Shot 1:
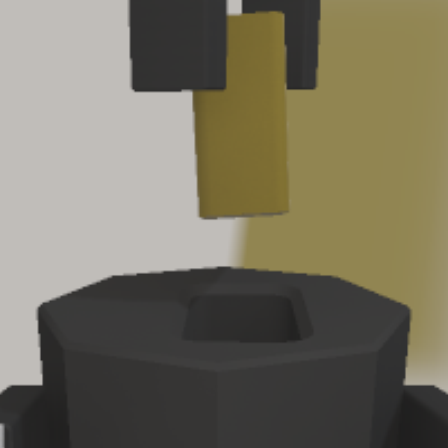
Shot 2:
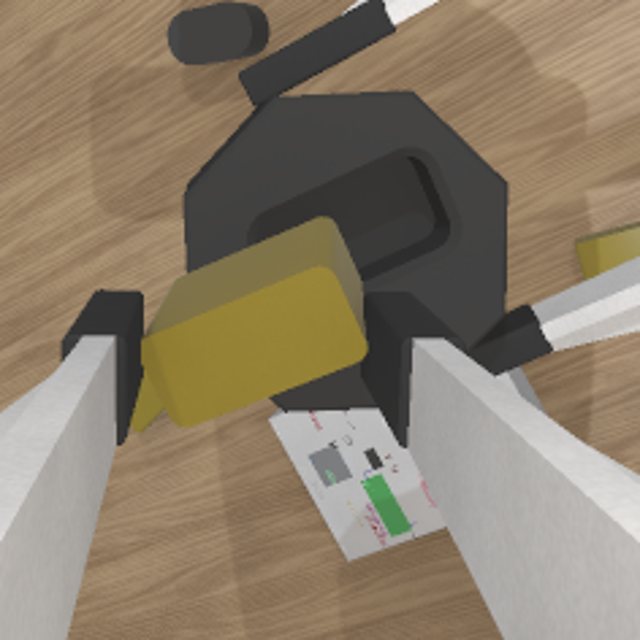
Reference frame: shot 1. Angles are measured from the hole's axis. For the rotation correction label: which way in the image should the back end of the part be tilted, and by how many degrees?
Right, 3°
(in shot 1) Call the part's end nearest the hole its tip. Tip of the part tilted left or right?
Right
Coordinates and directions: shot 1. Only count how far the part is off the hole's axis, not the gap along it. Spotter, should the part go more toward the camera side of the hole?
Yes
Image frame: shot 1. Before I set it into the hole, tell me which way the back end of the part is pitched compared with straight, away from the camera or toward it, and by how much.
Away from the camera by 9°
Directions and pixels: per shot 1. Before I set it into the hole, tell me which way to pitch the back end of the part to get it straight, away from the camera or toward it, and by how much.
Toward the camera by 9°
